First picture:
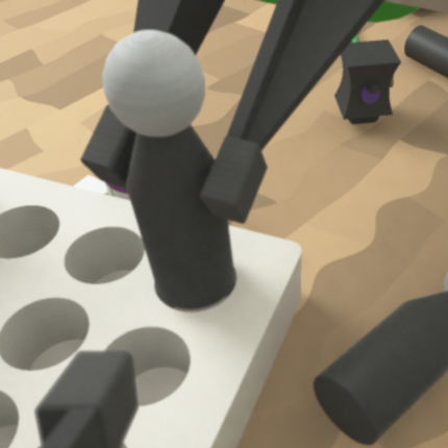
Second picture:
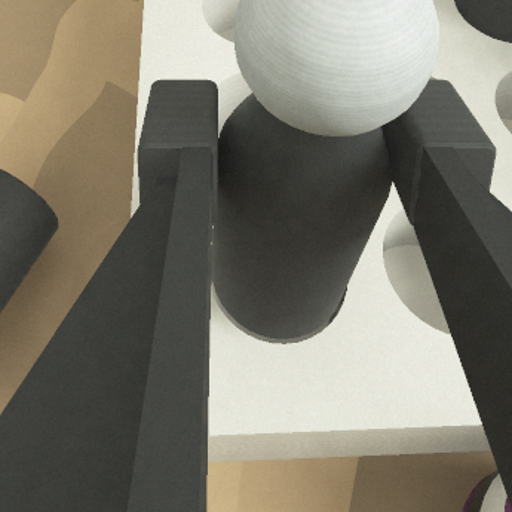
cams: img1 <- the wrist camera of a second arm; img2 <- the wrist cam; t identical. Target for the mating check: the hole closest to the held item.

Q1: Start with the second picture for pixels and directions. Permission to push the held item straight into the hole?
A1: Yes. It's lined up and straight, so guide it straight in.
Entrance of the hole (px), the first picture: x=195, y=279
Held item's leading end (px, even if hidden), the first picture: x=195, y=279
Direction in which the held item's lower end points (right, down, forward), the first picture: [0.01, 0.64, 0.77]
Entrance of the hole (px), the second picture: x=277, y=267
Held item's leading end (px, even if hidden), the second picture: x=277, y=267
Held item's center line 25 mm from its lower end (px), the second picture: x=292, y=204
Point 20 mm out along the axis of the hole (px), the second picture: x=289, y=219
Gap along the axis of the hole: 0.2 mm
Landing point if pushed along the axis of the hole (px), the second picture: x=277, y=267
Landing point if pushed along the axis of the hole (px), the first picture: x=195, y=279
